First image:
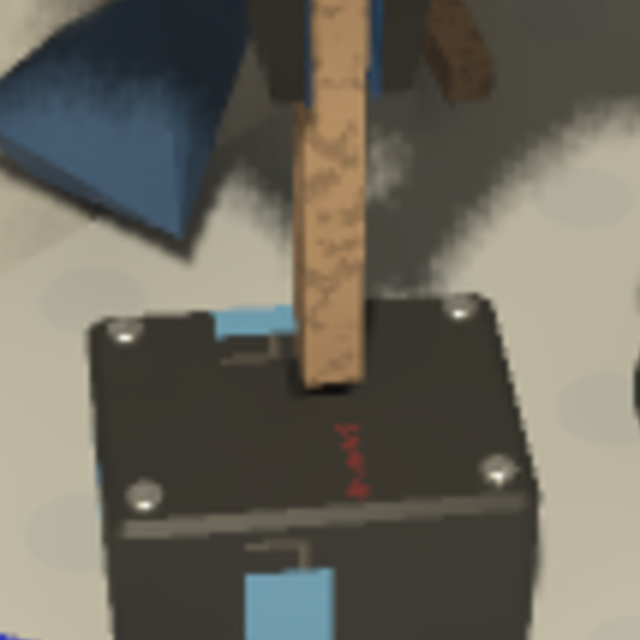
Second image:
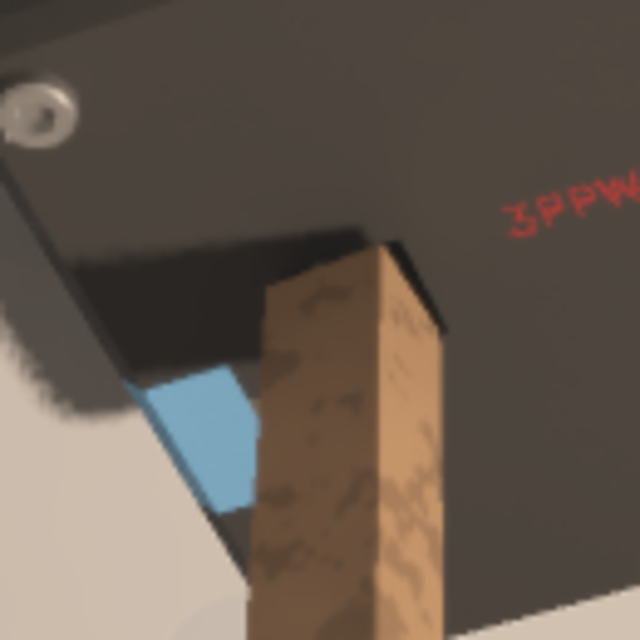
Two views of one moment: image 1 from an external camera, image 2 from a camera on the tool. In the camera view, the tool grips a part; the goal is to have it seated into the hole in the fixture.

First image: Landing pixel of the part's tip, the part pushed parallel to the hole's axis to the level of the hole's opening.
(328, 375)
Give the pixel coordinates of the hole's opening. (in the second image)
(363, 305)
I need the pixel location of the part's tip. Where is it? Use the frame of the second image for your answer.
(353, 306)
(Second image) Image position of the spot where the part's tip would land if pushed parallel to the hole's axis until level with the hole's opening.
(353, 288)
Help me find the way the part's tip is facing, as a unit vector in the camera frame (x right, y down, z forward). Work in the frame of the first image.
[-0.03, 0.68, 0.73]
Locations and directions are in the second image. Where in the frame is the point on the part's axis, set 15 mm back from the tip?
(349, 486)
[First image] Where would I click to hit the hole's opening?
(317, 375)
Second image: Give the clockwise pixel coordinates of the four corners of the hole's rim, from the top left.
(277, 277), (398, 240), (447, 332), (328, 368)
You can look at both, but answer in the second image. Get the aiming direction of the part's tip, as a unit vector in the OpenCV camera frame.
[0.02, -0.51, 0.86]
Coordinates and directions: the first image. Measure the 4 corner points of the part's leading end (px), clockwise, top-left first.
(294, 351), (350, 344), (361, 380), (305, 387)
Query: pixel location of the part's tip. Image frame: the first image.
(328, 365)
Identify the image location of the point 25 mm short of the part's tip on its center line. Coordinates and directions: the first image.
(328, 220)
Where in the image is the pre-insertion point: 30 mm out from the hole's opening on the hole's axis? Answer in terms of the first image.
(317, 201)
